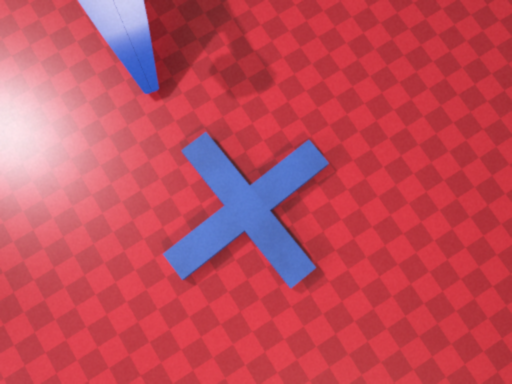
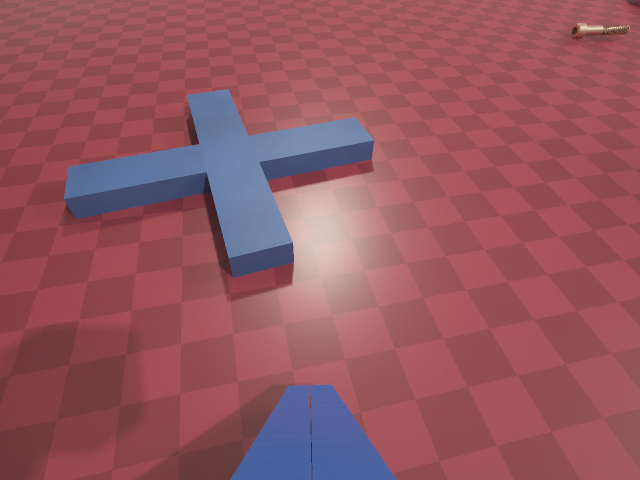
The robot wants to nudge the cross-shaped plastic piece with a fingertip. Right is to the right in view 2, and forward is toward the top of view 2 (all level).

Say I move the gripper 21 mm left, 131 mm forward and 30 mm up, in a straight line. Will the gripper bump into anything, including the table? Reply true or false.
false
